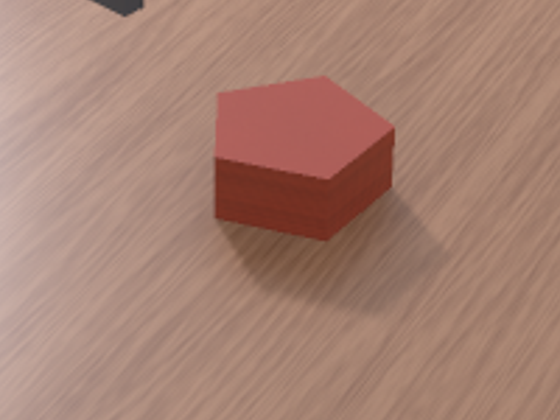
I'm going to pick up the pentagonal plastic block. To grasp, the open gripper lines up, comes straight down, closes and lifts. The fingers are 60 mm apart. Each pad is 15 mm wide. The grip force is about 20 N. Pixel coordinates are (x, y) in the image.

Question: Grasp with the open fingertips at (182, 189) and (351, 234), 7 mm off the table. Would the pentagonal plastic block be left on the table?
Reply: No
